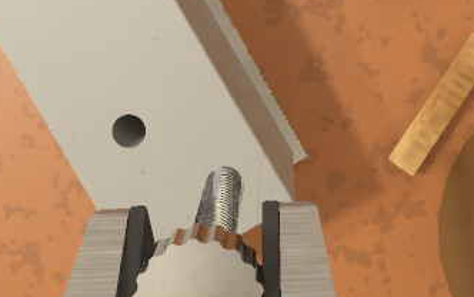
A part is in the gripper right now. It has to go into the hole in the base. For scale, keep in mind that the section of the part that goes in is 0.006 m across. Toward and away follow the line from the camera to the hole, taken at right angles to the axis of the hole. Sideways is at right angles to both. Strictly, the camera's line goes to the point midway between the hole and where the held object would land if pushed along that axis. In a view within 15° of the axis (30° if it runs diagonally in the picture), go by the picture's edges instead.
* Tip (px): (224, 184)
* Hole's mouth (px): (128, 131)
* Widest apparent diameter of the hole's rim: 34 px
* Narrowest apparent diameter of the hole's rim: 33 px
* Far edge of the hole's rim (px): (121, 146)
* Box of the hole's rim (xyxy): [112, 114, 145, 147]
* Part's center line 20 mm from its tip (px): (214, 231)
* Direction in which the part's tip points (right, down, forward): [-0.02, -0.03, 1.00]
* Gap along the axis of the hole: 41 mm
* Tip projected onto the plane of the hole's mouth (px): (238, 122)
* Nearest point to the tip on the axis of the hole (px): (82, 196)

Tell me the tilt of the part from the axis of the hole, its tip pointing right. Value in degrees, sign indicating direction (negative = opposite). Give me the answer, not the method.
0

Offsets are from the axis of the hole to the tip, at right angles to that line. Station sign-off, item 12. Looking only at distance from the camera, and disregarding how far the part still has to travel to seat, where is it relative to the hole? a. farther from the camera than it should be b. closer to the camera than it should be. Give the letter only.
b

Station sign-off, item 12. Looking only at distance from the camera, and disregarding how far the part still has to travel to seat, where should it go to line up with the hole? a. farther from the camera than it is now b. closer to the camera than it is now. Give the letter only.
a

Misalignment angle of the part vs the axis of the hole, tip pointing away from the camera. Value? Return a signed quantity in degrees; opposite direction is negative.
0

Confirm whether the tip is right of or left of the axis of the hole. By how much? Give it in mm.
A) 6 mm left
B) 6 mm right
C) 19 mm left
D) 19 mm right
D
